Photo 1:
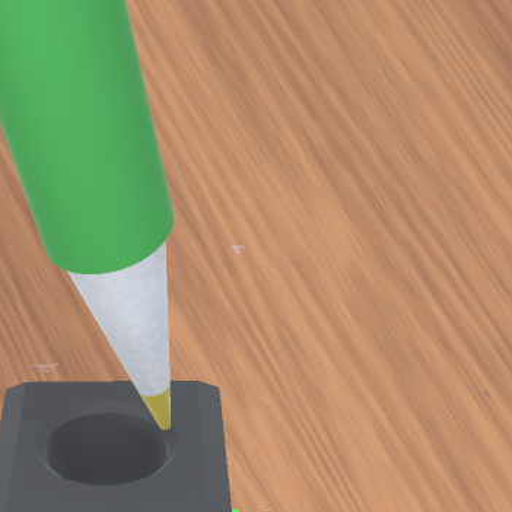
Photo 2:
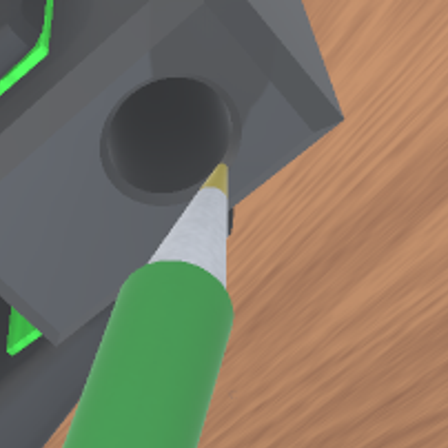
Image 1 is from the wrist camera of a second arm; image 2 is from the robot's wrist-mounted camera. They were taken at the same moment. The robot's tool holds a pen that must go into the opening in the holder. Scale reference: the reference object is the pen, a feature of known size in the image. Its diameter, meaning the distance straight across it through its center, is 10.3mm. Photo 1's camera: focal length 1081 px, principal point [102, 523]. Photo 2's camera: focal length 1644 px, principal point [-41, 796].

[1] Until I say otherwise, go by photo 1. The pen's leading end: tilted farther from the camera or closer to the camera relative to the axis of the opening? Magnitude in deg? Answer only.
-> farther, 14°
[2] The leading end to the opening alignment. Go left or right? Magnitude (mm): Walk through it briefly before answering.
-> Leading end at [165, 425], opening at [106, 440]
Gap along the axis ≈ 0.3 mm
Pushed straight in, it lands at [165, 428]
Its miss has a component of 59.0 px right
Scale that way ≈ 10.73 px/mm
Offset = 59.0 / 10.73 = 5.5 mm
Final answer: left, 5.5 mm
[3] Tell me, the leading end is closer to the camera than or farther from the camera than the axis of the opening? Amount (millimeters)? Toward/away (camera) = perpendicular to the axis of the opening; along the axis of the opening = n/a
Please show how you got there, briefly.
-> Photo 1: leading end at [165, 425], opening at [106, 440]
Photo 2: leading end at [221, 168], opening at [170, 141]
Let g be the gap along the axis, d the offset away from photo 1's camera, and s the offset to the right in photo 1
s ≈ 5.5 mm
In photo 1 it looks 1.2 mm out along the axis: 0.81 g + 0.58 d - 0.02 s = 1.2
In photo 2 it looks 4.1 mm across the axis (right is positive): 0.9 d + 0.44 s = 4.1
Solving: g = 0.3 mm, d = 1.9 mm
Final answer: farther, 1.9 mm
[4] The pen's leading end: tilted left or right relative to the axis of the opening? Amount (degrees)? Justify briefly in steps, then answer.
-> Leading end at [165, 425]
30 mm back along its center line: [87, 156]
If it were straight, that would be at [169, 99]
The difference has a component of 82.1 px left
At about 13.54 px/mm, that's 82.1 / 13.54 = 6.1 mm
Its tail end leans asin(6.1 / 30) = 12° that way, so its leading end points right
Final answer: right, 12°
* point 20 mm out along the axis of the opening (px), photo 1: [100, 239]
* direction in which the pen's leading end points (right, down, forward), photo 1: [0.23, 0.58, 0.78]
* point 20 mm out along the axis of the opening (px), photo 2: [198, 263]
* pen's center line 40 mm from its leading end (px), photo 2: [135, 432]
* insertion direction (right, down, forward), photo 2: [-0.04, -0.78, 0.63]
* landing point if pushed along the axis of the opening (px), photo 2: [221, 166]
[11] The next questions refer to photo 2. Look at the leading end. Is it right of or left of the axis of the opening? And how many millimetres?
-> right, 4.0 mm
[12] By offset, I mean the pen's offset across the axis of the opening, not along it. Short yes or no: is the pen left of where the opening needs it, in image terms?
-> No
